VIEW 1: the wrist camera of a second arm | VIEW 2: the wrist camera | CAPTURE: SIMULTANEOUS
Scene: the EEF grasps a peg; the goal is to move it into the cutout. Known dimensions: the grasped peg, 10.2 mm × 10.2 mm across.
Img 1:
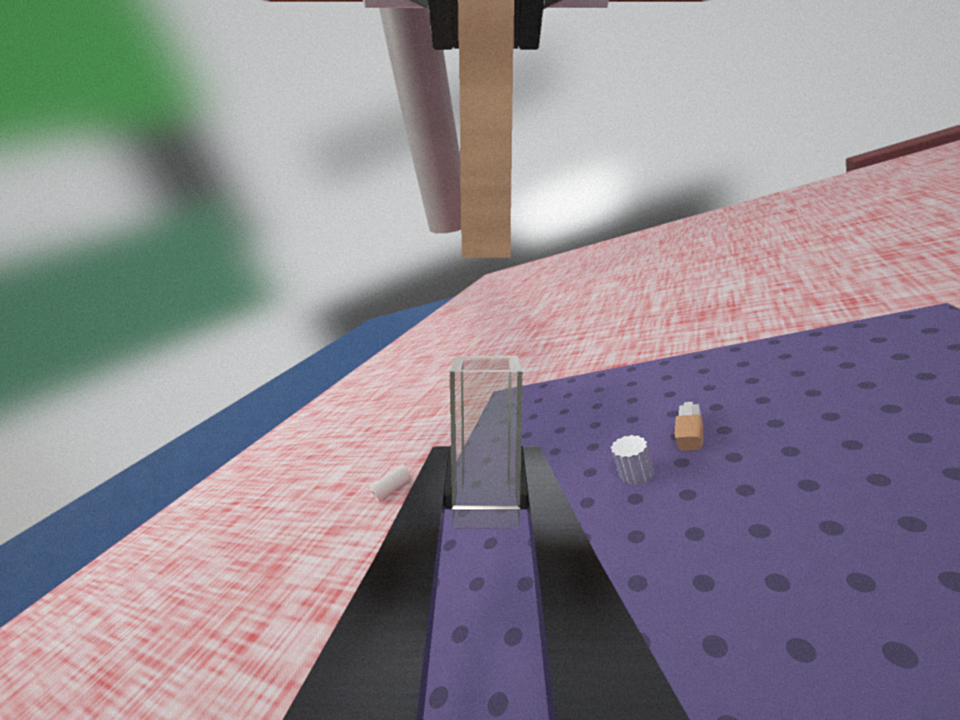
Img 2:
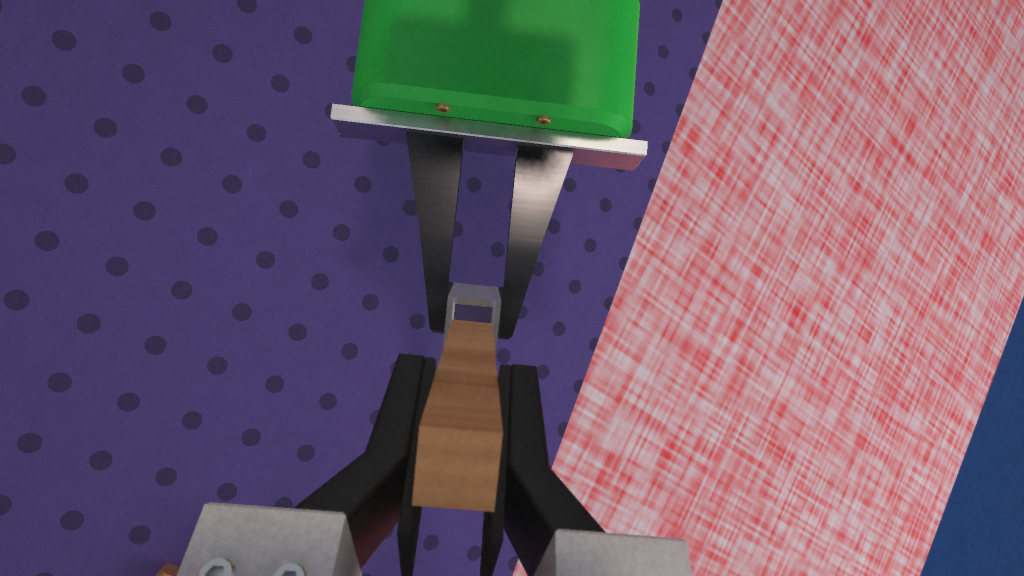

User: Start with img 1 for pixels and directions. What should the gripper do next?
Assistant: It's lined up and straight, so guide it straight in.
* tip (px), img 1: x=486, y=257
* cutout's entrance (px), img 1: x=486, y=363
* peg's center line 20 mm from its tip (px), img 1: x=486, y=159
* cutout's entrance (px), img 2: x=472, y=324
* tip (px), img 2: x=470, y=341
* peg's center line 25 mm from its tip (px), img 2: x=467, y=364
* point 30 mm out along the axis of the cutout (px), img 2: x=469, y=345
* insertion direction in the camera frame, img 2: [-0.05, -0.11, 0.99]
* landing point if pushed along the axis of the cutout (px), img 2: x=472, y=324
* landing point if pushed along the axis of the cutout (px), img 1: x=486, y=363
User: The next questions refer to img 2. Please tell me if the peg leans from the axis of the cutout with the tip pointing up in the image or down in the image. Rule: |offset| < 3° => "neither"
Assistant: neither
